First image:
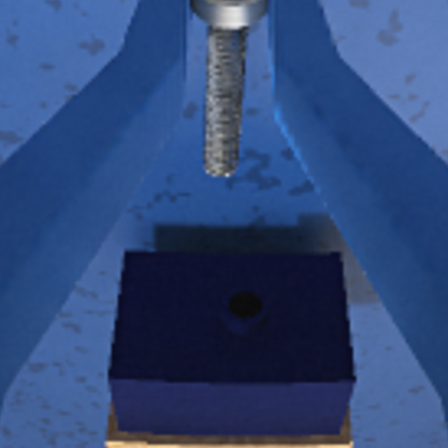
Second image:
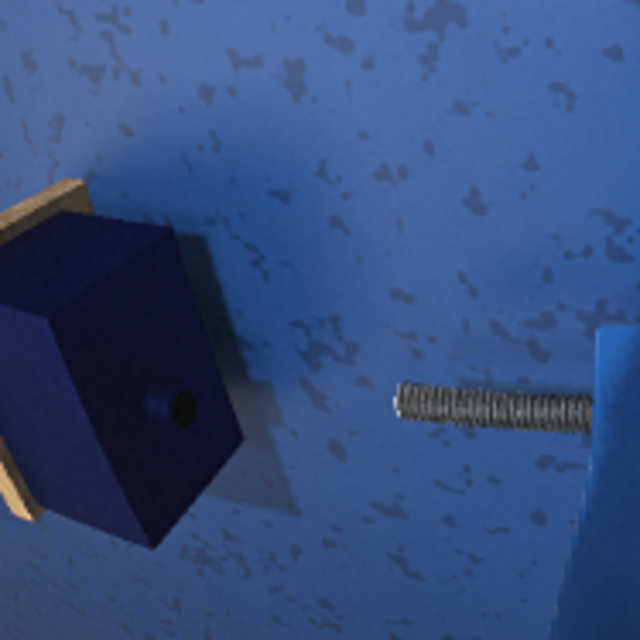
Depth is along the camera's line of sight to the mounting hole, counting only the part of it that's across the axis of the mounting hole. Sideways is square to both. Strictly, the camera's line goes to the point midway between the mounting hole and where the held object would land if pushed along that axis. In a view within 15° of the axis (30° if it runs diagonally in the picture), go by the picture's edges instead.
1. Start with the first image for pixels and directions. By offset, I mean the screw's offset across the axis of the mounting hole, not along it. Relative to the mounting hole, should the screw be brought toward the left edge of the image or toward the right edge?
It should be brought toward the right edge.
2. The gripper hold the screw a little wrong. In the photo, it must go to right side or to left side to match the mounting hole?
Right side
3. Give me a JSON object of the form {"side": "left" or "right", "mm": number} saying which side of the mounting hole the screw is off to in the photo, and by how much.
{"side": "left", "mm": 5.4}
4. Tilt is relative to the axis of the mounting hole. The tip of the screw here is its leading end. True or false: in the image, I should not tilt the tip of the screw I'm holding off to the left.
True
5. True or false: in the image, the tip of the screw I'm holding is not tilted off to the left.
False
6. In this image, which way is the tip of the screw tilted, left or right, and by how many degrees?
Left, 2 degrees
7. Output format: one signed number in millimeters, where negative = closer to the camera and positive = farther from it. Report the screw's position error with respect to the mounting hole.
4.8
